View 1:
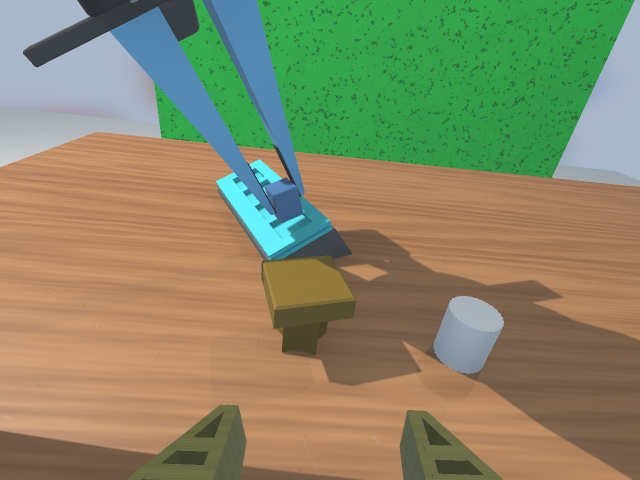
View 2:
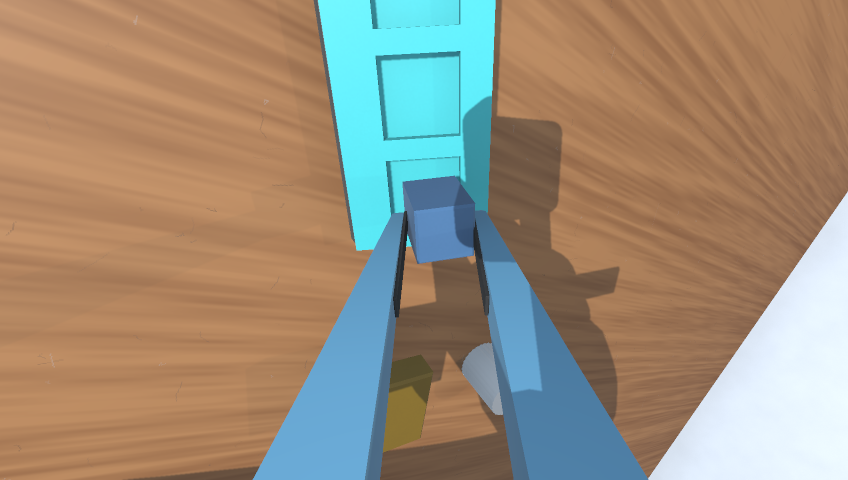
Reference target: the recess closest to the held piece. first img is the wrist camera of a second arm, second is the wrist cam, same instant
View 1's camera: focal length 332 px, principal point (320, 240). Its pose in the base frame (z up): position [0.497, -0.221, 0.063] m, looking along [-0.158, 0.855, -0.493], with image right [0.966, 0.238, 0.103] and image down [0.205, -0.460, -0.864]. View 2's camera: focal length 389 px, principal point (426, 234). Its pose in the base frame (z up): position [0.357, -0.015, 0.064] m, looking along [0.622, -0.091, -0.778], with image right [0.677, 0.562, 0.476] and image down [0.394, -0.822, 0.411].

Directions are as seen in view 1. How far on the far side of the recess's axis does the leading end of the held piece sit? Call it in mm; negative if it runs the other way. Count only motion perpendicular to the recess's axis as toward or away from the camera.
0

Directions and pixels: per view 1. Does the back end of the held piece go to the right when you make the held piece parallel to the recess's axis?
No

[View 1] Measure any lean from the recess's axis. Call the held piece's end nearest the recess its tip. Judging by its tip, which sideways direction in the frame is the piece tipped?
Left

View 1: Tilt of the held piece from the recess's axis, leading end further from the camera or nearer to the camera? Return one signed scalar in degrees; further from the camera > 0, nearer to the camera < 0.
-1

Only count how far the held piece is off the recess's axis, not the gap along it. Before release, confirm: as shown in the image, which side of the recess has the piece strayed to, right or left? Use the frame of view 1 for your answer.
Right

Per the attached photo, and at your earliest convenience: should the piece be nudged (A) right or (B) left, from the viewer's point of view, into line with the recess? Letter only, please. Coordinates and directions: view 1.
B

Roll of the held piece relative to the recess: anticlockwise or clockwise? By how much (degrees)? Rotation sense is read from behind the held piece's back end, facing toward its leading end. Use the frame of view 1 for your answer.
0 deg

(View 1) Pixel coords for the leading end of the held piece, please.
(287, 214)

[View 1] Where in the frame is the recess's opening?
(290, 222)

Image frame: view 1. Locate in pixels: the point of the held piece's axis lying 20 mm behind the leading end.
(281, 189)

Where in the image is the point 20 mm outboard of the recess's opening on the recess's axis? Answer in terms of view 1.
(280, 200)

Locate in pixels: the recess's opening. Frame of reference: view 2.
(425, 193)

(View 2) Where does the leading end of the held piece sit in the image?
(429, 202)

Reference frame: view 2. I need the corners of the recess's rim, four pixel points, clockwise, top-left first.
(385, 161), (460, 156), (460, 222), (392, 227)

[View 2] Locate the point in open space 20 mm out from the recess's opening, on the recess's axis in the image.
(430, 219)

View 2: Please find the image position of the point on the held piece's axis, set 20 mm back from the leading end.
(443, 230)

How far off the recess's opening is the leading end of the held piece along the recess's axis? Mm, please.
7 mm

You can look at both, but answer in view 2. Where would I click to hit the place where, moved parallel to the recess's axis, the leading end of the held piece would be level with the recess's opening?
(427, 193)

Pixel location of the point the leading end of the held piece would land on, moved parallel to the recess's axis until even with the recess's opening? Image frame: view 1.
(291, 222)
